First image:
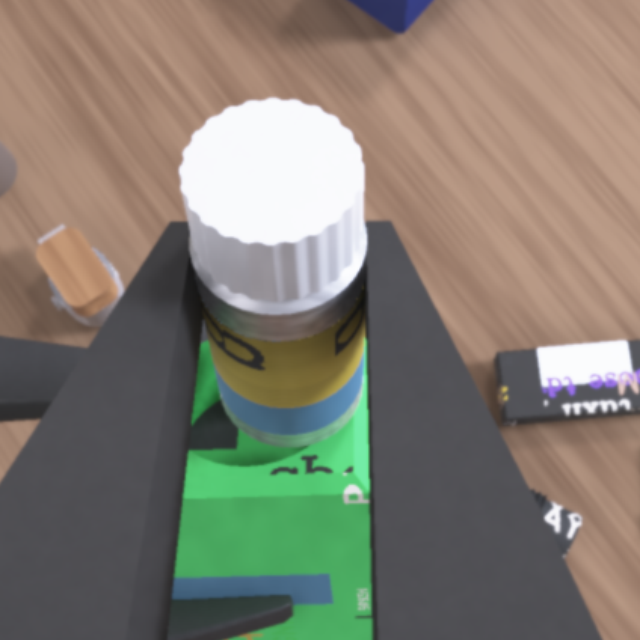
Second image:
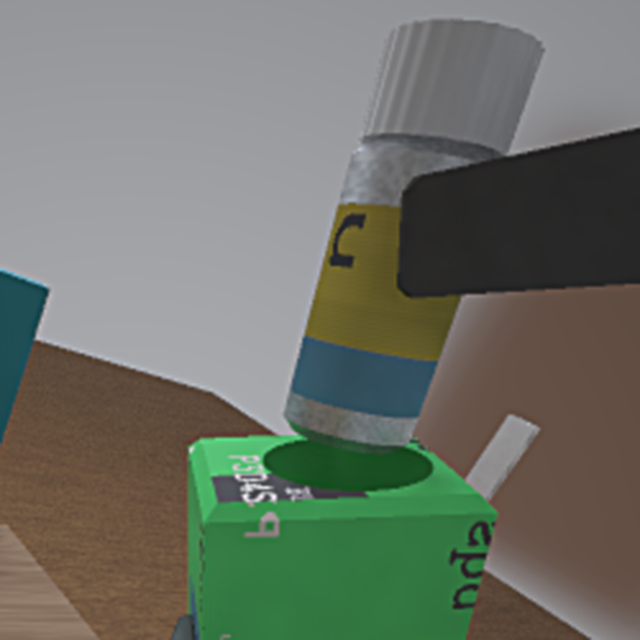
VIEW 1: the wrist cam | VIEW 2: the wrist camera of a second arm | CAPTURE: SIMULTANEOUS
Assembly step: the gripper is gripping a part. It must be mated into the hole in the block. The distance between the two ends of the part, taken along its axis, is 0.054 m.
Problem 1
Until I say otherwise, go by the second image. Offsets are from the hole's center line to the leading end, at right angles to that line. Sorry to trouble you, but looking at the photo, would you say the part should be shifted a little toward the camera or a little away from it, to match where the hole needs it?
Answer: toward
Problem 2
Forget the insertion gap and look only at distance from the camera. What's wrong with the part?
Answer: Too far from the camera.
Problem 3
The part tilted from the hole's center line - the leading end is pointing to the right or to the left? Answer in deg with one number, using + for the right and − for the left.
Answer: -10
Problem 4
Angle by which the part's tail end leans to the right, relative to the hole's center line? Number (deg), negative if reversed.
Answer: 10
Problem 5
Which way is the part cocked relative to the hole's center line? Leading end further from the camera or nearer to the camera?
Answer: Nearer
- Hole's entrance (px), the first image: (252, 393)
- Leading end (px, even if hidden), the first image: (292, 387)
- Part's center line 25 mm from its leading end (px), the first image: (284, 303)
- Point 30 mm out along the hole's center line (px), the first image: (226, 256)
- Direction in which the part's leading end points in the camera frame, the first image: [0.00, 0.50, 0.86]
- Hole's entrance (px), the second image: (345, 461)
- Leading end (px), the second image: (341, 438)
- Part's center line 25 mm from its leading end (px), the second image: (390, 281)
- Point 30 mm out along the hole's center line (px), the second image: (370, 261)
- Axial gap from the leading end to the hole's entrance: 2.0 mm
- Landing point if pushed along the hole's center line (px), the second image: (340, 449)
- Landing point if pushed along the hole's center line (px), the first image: (293, 395)
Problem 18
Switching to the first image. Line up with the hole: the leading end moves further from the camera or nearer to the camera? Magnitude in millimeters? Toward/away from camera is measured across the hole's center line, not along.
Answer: 1.9 mm further
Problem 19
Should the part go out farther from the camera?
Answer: Yes
